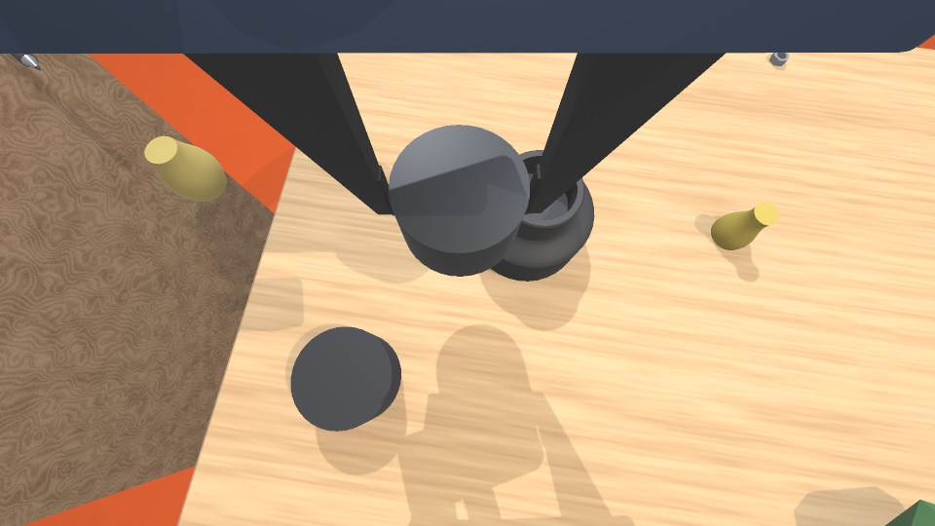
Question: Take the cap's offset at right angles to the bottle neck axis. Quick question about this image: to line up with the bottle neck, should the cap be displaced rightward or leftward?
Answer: It should be displaced rightward.
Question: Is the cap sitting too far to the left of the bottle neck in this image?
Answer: Yes
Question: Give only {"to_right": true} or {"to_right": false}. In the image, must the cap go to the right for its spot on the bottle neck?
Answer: {"to_right": true}
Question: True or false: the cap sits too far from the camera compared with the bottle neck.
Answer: False
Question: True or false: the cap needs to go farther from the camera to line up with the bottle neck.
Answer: True
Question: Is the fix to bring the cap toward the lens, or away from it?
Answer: Away from the lens, 34 mm.
